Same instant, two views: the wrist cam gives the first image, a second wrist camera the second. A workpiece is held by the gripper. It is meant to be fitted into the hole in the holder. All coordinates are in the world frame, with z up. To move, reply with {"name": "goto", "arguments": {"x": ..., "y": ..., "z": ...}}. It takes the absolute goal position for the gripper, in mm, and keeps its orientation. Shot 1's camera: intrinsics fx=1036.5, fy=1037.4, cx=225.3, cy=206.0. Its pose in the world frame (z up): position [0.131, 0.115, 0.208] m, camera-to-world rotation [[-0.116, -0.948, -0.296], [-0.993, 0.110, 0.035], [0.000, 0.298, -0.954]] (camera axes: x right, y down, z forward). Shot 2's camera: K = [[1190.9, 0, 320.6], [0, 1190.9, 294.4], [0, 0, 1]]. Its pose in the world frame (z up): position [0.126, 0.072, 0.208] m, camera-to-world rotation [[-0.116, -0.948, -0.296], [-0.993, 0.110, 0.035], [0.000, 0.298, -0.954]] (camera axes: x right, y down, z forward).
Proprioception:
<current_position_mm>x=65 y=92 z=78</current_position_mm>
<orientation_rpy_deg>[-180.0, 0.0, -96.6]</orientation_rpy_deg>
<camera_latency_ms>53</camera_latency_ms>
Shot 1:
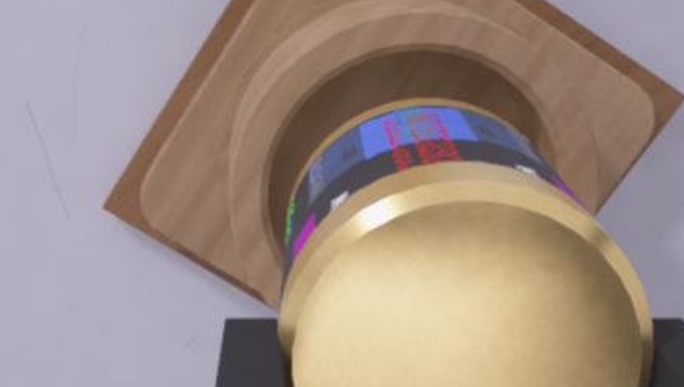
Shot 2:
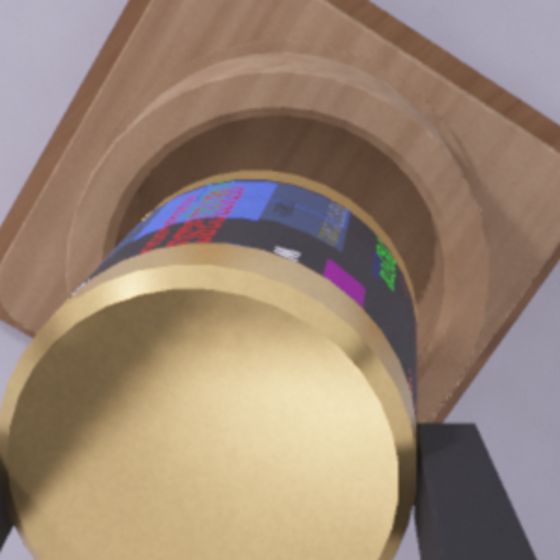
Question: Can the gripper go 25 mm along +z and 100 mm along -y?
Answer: {"name": "goto", "arguments": {"x": 65, "y": -8, "z": 103}}
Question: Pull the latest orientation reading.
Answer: [-180.0, 0.0, -96.6]
